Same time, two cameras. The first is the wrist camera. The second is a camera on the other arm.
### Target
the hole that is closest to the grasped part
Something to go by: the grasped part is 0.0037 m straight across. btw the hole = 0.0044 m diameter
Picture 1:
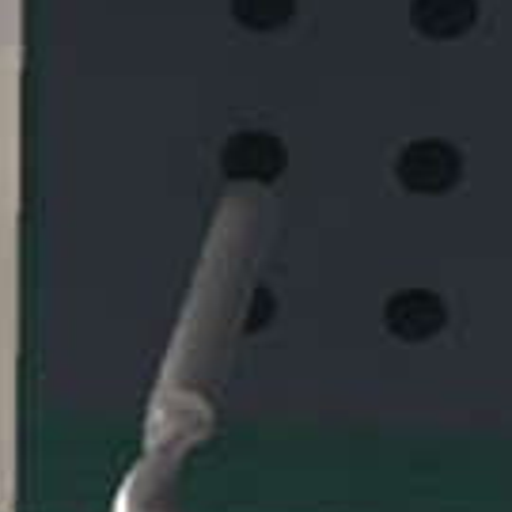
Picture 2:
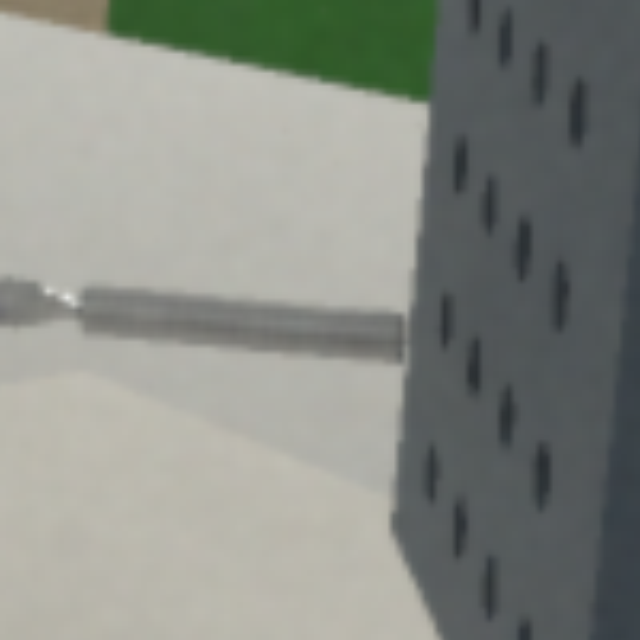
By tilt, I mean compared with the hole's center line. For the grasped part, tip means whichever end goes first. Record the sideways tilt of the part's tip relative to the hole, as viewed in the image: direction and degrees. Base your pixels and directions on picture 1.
Right, 10°
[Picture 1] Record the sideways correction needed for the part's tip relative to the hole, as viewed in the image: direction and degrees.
Left, 10°
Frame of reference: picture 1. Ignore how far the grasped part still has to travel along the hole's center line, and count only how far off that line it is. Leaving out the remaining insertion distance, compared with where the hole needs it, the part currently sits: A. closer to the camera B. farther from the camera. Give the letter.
B
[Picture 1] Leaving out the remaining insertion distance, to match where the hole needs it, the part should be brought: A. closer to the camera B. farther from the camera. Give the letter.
A
